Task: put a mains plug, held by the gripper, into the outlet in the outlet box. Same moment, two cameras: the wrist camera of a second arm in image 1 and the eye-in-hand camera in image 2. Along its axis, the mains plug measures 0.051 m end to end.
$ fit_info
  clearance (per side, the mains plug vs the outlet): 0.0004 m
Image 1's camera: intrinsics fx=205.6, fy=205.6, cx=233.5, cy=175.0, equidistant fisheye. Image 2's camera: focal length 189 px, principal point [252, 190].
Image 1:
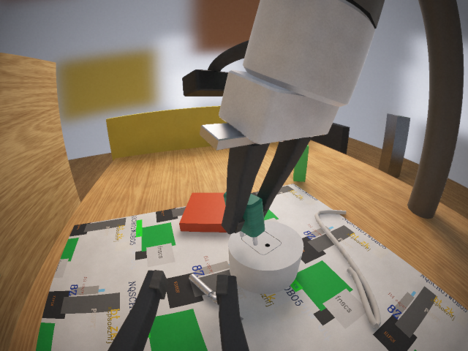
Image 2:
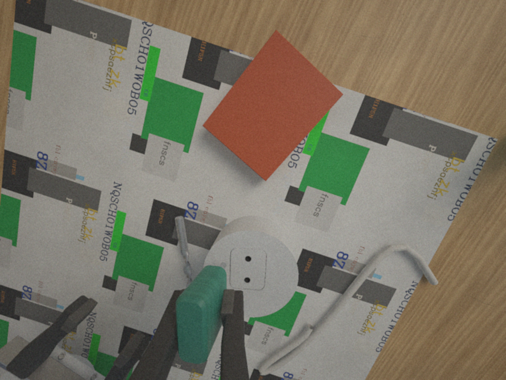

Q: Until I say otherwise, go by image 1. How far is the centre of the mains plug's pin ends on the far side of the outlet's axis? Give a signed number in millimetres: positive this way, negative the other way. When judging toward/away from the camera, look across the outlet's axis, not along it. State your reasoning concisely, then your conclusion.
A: Image 1: tip at [248, 240], outlet at [261, 240]
Image 2: tip at [223, 276], outlet at [247, 269]
Let g be the gap along the axis, d the offset away from image 1's camera, and s the offset to the right in image 1
s ≈ -12.4 mm
In image 1 it looks -0.1 mm out along the axis: 0.76 g + 0.65 d + 0.02 s = -0.1
In image 2 it looks 7.3 mm out along the axis: 0.54 g - 0.65 d + 0.53 s = 7.3
Solving: g = 10.8 mm, d = -12.4 mm
Final answer: -12.4

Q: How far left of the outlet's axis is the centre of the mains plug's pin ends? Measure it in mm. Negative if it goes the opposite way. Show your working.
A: Tip at [248, 240], outlet at [261, 240]
Gap along the axis ≈ 10.8 mm
Pushed straight in, it lands at [248, 248]
Its miss has a component of 12.1 px left
Scale that way ≈ 0.98 px/mm
Offset = 12.1 / 0.98 = 12.3 mm
Final answer: 12.3

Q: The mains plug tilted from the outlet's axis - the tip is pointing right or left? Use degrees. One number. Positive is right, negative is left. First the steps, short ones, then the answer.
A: Tip at [248, 240]
30 mm back along its center line: [244, 215]
If it were straight, that would be at [249, 214]
The difference has a component of 4.4 px left
At about 1.13 px/mm, that's 4.4 / 1.13 = 3.9 mm
Its rear end leans asin(3.9 / 30) = 7° that way, so its tip points right
Final answer: 7

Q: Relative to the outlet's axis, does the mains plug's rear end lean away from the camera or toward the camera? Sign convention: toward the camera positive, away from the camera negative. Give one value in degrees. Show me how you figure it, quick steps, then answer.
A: If it were straight, the mains plug would be seen about 49° from end-on
It's seen about 47° from end-on
Its rear end leans 49 - 47 = 2° toward the camera, so its tip points away from the camera
Final answer: 2
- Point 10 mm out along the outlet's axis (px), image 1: [261, 233]
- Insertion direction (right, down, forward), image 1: [0.02, 0.92, 0.39]
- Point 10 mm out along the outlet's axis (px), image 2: [246, 277]
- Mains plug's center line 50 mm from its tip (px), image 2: [191, 331]
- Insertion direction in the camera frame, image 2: [0.05, -0.17, 0.98]
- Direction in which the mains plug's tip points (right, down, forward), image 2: [0.18, -0.11, 0.98]
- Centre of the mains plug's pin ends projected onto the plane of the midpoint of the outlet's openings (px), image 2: [226, 268]

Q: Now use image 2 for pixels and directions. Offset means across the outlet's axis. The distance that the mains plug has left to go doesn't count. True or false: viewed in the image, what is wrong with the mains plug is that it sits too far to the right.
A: False

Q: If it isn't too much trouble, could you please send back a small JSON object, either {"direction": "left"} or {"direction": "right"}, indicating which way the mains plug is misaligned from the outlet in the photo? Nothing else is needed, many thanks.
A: {"direction": "left"}
